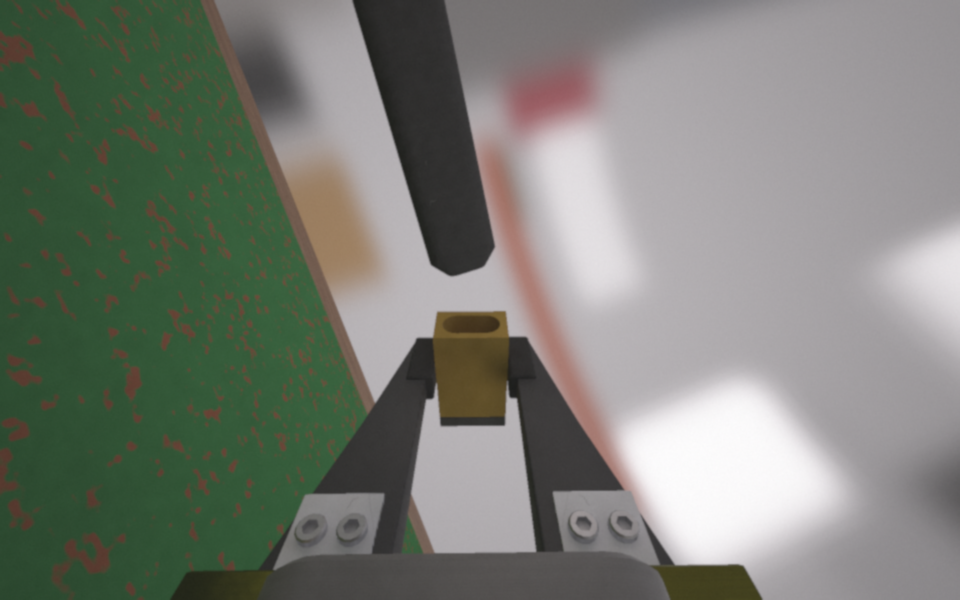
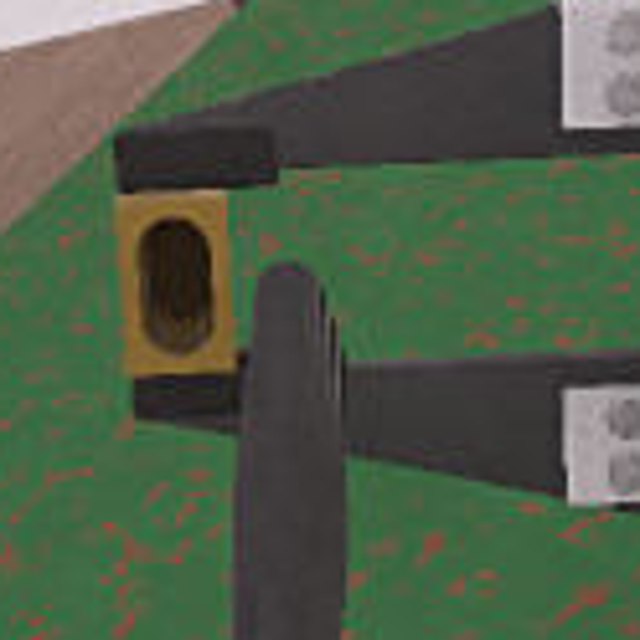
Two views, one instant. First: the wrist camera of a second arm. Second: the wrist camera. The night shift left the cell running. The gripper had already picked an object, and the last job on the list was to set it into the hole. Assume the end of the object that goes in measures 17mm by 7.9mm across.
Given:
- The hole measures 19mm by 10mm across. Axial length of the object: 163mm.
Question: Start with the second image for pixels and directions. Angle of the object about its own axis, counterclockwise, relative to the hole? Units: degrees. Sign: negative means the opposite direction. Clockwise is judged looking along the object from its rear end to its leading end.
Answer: 16
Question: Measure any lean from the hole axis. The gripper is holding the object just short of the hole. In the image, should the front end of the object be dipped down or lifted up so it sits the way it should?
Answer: down
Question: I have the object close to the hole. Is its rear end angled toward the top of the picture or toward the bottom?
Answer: Bottom
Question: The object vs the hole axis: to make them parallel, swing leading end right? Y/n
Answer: no
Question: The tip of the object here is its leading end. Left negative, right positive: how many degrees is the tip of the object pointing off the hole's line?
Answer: 3°
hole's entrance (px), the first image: [471, 323]
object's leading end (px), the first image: [466, 268]
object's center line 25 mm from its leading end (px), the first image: [441, 169]
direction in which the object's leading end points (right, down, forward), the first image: [0.21, 0.87, 0.46]
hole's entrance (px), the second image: [176, 287]
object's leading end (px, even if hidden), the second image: [301, 314]
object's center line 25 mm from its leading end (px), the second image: [297, 391]
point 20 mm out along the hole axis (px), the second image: [173, 306]
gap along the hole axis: 28.6 mm
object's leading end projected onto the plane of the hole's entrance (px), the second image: [292, 285]
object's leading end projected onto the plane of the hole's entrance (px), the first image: [468, 355]
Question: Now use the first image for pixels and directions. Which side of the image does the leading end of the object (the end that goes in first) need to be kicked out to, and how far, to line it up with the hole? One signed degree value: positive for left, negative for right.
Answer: 12°
